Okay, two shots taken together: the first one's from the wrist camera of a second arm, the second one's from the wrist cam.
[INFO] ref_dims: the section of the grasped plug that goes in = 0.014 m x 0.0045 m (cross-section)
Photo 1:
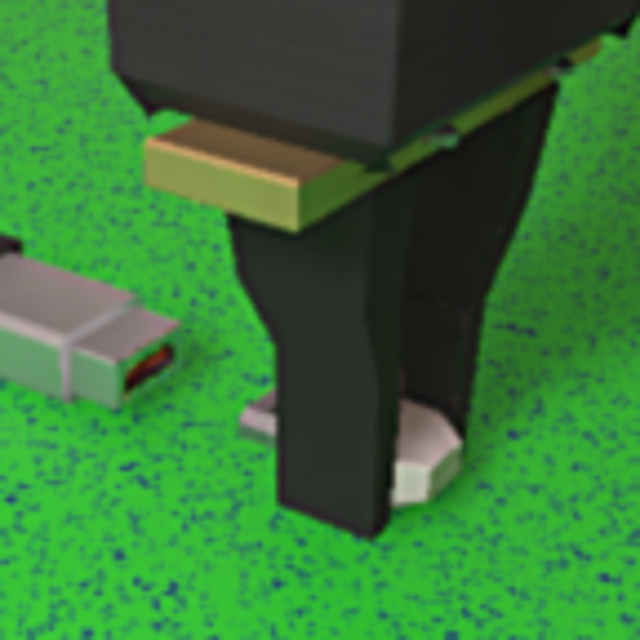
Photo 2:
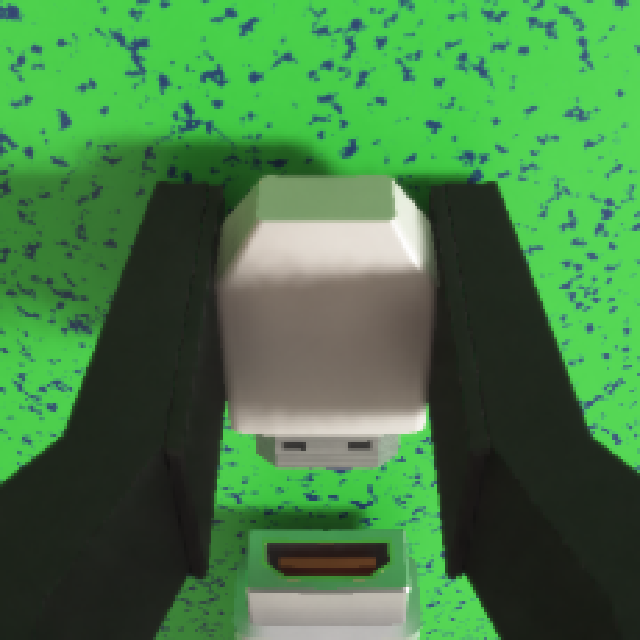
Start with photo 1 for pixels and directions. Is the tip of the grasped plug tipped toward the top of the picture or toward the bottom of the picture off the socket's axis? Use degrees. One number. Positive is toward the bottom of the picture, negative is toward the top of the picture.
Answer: 0.3
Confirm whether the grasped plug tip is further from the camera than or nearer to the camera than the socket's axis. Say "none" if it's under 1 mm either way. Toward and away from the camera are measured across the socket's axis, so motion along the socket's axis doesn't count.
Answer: none
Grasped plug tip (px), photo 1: [262, 406]
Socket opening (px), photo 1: [150, 366]
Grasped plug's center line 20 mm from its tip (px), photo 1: [366, 443]
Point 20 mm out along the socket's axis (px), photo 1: [247, 401]
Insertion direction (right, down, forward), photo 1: [-0.85, -0.36, 0.39]
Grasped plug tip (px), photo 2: [327, 452]
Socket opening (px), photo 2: [327, 559]
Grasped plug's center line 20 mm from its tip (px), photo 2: [326, 321]
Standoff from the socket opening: 22.9 mm
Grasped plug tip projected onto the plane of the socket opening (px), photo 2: [327, 558]
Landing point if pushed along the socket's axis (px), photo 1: [150, 366]
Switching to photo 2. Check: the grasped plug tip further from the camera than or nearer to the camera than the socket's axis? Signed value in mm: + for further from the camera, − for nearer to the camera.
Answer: 0.1
